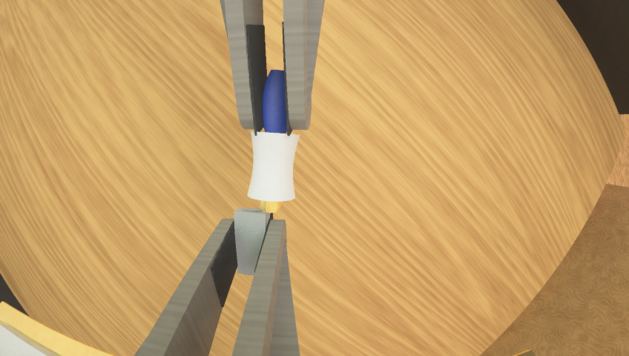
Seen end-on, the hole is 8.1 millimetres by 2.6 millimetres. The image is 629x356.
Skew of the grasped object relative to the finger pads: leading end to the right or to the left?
Left

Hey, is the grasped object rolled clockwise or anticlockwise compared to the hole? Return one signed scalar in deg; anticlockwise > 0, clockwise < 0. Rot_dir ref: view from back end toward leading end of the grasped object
27

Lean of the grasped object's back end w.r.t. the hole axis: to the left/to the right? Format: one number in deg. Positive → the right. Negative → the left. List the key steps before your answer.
Leading end at [270, 212]
30 mm back along its center line: [276, 122]
If it were straight, that would be at [271, 122]
The difference has a component of 5.2 px to the right
At about 3.07 px/mm, that's 5.2 / 3.07 = 1.7 mm
Its back end leans asin(1.7 / 30) = 3° that way, so its leading end points to the left
Final answer: 3

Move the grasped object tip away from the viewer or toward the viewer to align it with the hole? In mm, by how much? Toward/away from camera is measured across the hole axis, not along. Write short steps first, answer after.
Leading end at [270, 212], hole at [252, 210]
Gap along the axis ≈ 0.3 mm
Pushed straight in, it lands at [270, 212]
Its miss has a component of 2.4 px toward the viewer
Scale that way ≈ 0.78 px/mm
Offset = 2.4 / 0.78 = 3.1 mm
Final answer: 3.1 mm away
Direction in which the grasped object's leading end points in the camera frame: [-0.08, 0.98, 0.16]
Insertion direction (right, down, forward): [-0.03, 0.99, 0.15]
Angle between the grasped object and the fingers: 21°
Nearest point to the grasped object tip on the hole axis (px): [252, 209]
